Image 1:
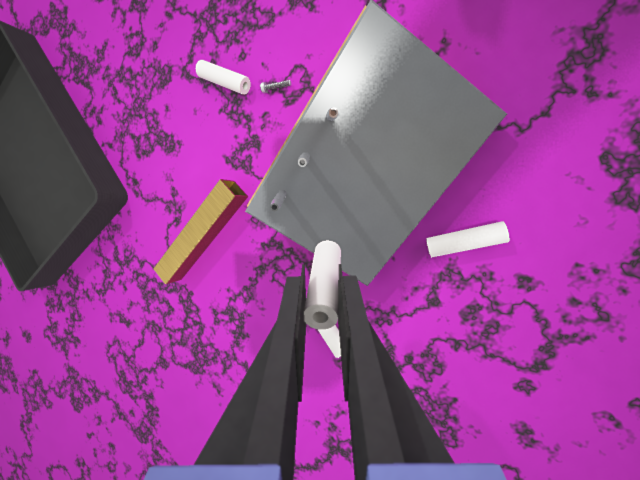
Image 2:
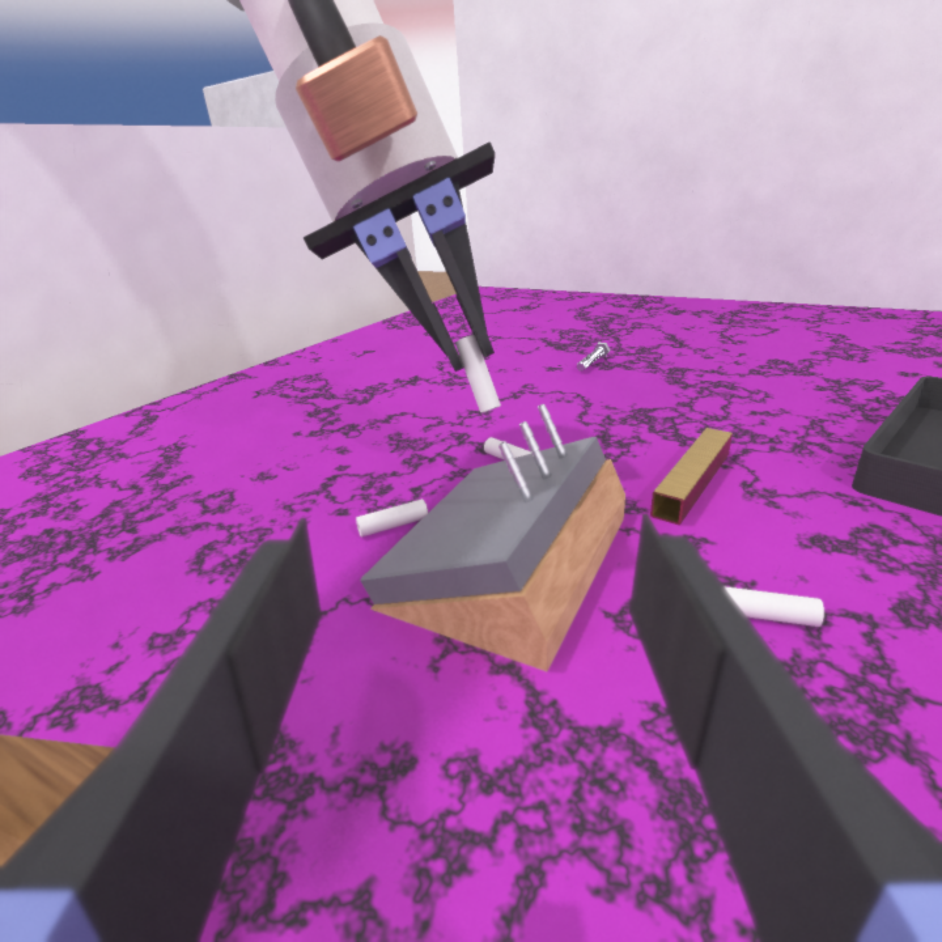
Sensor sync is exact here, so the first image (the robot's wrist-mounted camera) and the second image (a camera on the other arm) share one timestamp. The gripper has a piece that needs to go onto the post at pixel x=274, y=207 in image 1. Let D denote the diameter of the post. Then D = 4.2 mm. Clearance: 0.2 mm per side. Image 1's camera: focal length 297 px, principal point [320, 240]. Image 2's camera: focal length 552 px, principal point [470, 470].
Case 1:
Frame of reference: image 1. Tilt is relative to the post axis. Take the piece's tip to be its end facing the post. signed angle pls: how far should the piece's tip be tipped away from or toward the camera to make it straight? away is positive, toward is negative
+12°
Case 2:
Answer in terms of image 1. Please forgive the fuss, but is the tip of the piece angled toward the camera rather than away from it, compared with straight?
Yes
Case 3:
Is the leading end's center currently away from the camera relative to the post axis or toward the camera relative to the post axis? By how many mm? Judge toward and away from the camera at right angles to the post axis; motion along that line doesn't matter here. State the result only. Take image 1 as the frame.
Away, 11.8 mm
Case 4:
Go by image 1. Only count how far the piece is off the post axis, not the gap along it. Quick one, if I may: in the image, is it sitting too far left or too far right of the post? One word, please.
right
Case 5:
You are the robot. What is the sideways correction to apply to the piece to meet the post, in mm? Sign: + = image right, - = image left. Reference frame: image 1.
-23.5 mm
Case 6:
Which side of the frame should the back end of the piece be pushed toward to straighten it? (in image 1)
Right
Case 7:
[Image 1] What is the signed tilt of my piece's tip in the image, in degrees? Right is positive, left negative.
3°
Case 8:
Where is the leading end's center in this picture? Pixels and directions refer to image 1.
[328, 251]
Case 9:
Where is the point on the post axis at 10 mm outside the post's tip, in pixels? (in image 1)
[270, 214]
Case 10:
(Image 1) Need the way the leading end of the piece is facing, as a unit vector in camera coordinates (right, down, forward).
[0.09, -0.52, 0.85]
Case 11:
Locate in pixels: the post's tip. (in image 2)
[540, 405]
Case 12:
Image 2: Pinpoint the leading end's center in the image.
[490, 409]
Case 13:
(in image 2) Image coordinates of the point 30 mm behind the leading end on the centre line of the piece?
[468, 349]
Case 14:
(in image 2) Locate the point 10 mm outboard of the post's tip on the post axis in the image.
[531, 385]
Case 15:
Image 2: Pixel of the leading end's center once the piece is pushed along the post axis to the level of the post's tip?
[495, 419]
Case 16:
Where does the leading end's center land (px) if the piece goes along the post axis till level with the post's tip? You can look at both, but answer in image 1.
[327, 246]
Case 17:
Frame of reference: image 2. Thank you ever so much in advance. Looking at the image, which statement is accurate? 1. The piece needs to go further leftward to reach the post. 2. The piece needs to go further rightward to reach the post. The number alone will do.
2
